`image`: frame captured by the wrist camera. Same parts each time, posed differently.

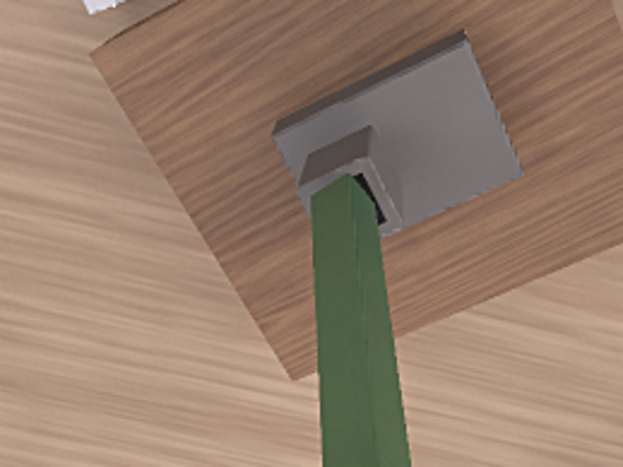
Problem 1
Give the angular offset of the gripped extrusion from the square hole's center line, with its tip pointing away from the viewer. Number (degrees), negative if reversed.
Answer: -11
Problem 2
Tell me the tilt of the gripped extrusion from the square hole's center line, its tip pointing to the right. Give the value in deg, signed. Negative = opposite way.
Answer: -8
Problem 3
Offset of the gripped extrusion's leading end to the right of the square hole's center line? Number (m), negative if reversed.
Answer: -0.0016
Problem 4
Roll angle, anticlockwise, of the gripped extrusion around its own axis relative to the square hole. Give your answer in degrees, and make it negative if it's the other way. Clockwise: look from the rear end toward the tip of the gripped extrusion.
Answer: 8
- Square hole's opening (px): (349, 208)
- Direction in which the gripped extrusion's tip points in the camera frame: [-0.10, -0.67, 0.74]

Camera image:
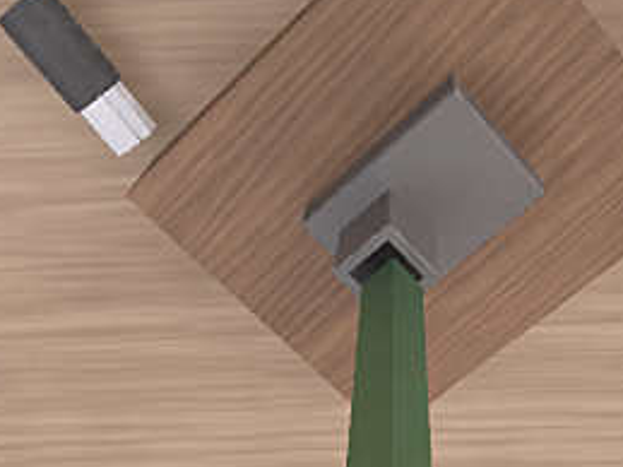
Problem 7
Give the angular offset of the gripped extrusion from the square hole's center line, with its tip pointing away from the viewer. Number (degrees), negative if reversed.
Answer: 0
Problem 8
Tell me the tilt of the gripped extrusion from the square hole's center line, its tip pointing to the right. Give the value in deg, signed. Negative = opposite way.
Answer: 0
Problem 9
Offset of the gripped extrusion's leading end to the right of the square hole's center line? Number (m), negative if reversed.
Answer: 0.0014
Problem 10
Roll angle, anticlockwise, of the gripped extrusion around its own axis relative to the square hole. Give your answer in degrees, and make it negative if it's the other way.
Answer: 0
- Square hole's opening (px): (386, 275)
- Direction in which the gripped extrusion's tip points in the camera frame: [0.00, -0.50, 0.87]

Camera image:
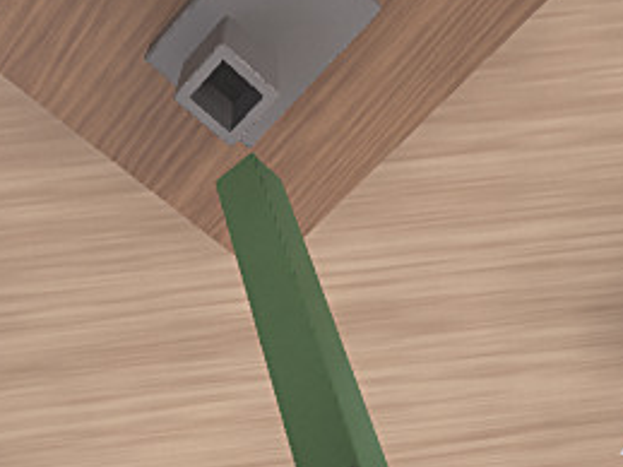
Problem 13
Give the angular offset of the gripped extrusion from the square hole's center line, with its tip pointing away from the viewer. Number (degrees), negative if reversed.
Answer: -8
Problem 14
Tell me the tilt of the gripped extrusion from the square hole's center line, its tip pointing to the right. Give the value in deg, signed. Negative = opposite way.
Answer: -13
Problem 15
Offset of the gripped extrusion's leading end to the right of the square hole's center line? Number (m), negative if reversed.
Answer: 0.0065
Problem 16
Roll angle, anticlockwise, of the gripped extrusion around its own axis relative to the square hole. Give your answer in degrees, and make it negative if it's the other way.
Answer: -8
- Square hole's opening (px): (226, 96)
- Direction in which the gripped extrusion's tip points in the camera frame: [-0.29, -0.69, 0.67]

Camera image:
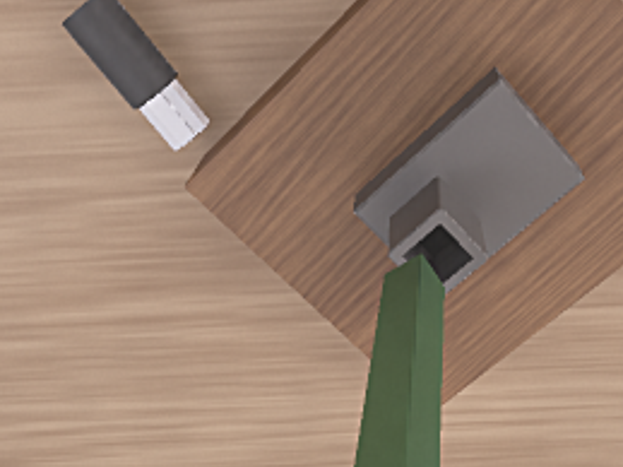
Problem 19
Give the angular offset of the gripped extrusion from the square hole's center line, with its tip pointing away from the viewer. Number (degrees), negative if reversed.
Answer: -1
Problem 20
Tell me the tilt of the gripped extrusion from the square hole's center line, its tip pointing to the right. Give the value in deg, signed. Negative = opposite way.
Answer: 3
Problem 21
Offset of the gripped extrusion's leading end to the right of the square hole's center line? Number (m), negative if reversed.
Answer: -0.0056
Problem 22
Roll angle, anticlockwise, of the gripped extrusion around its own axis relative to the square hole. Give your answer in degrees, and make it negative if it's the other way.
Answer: -10
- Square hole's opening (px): (438, 257)
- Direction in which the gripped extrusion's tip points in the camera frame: [0.05, -0.51, 0.86]

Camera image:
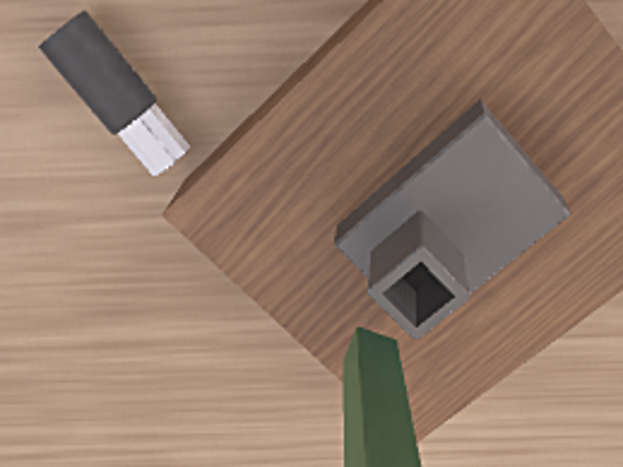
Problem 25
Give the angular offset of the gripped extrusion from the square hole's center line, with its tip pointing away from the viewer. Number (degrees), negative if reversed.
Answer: 10
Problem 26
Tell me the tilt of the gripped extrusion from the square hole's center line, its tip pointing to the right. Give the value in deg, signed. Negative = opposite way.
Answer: -4
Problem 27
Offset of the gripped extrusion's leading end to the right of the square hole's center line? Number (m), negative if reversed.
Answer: -0.0109
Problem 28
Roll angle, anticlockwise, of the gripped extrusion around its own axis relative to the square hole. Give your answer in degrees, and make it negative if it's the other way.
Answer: 27
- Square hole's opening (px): (418, 295)
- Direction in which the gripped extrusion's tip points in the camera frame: [-0.06, -0.35, 0.94]
